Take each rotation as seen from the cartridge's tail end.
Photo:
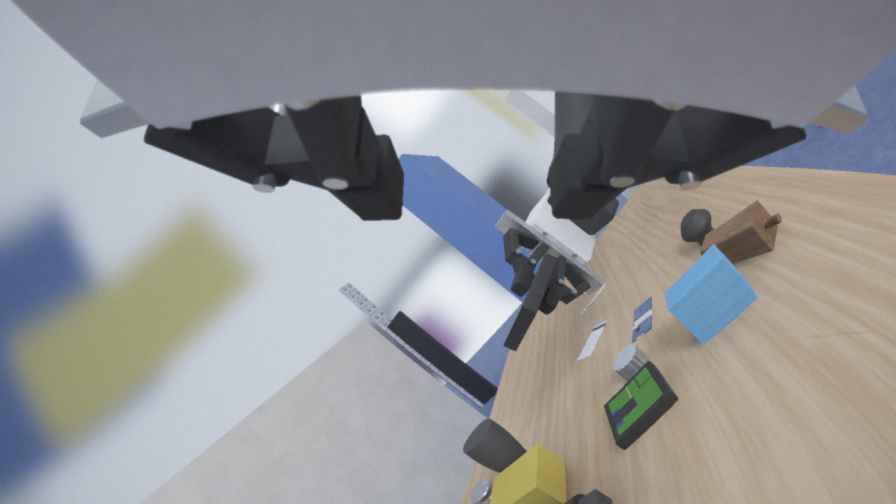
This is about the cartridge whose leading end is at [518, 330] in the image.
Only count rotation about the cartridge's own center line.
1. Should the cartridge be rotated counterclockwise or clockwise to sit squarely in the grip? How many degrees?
counterclockwise, 16°
